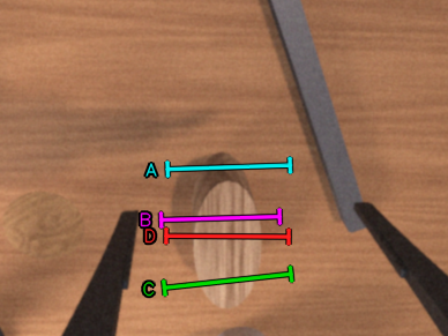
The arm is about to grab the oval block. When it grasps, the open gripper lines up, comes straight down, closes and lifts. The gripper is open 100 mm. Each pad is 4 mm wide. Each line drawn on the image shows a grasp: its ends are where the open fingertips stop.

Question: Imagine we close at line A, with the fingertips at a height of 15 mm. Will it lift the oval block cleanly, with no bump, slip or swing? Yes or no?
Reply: No
